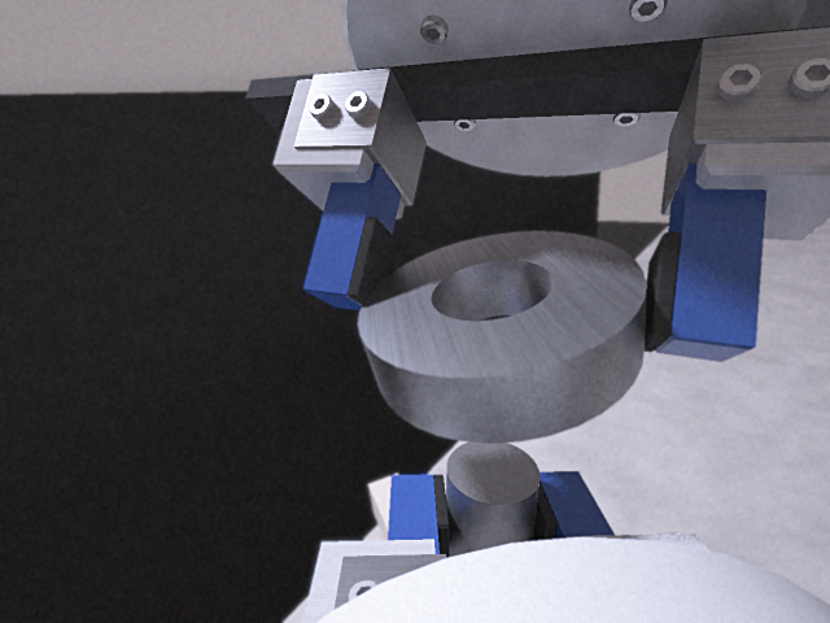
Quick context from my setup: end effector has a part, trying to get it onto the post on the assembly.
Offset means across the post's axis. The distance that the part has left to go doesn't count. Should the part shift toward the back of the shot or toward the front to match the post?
Toward the front
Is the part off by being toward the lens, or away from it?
Away from the lens, 0.7 mm.
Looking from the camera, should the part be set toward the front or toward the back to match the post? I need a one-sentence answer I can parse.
It should be set toward the front.
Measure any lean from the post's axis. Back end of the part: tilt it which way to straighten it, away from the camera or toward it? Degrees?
Away from the camera, 11°
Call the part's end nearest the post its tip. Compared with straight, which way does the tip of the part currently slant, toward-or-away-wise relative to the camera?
Away from the camera
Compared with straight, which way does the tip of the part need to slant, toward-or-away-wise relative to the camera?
Toward the camera
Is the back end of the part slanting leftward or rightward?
It slants leftward.
